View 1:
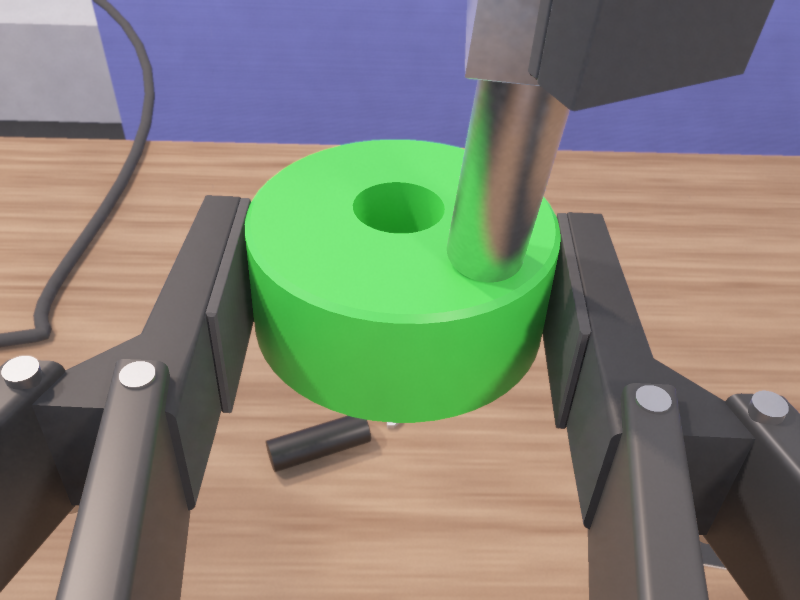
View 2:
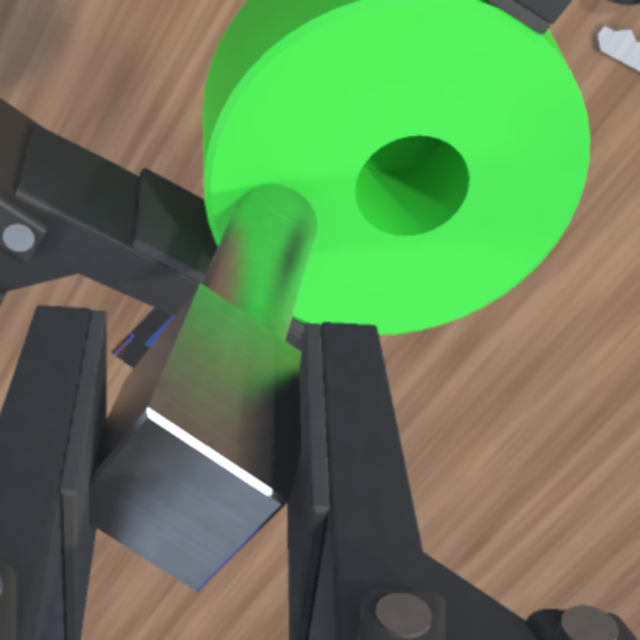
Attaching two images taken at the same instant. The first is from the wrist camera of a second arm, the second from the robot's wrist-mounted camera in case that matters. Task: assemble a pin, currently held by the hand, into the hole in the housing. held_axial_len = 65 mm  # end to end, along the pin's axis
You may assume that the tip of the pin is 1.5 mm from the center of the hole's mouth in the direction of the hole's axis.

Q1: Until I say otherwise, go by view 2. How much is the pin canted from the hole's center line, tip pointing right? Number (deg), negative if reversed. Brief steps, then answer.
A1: Tip at (274, 224)
50 mm back along its center line: (202, 425)
If it were straight, that would be at (297, 458)
The difference has a component of 85.2 px left
At about 8.9 px/mm, that's 85.2 / 8.9 = 9.6 mm
Its tail end leans asin(9.6 / 50) = 11° that way, so its tip points right
Answer: 11
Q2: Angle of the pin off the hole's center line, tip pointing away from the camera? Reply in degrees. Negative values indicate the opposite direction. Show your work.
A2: Tip at (274, 224)
50 mm back along its center line: (202, 425)
If it were straight, that would be at (297, 458)
The difference has a component of 41.0 px towards the camera
At about 6.81 px/mm, that's 41.0 / 6.81 = 6.0 mm
Its tail end leans asin(6.0 / 50) = 7° that way, so its tip points away from the camera
Answer: 7
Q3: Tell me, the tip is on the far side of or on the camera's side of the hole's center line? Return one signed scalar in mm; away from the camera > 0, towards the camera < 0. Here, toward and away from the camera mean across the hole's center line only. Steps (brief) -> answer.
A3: View 2: tip at (274, 224), hole at (412, 187)
View 1: tip at (485, 251), hole at (398, 206)
Let g be the gap along the axis, d the offset away from view 2's camera, and s the offset to the right in view 2
s ≈ -19.7 mm
In view 2 it looks -0.6 mm out along the axis: 0.51 g + 0.85 d + 0.09 s = -0.6
In view 1 it looks -6.4 mm out along the axis: 0.83 g + 0.38 d + 0.4 s = -6.4
Solving: g = 1.6 mm, d = 0.4 mm
Answer: 0.4
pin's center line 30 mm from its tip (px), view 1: (522, 99)
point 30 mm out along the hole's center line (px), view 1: (405, 36)
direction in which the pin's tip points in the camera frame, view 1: [-0.08, 0.60, 0.80]
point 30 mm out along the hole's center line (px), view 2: (444, 310)
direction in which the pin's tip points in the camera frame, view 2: [0.24, -0.60, 0.77]
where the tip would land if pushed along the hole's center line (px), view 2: (273, 219)
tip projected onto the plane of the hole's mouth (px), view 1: (484, 259)
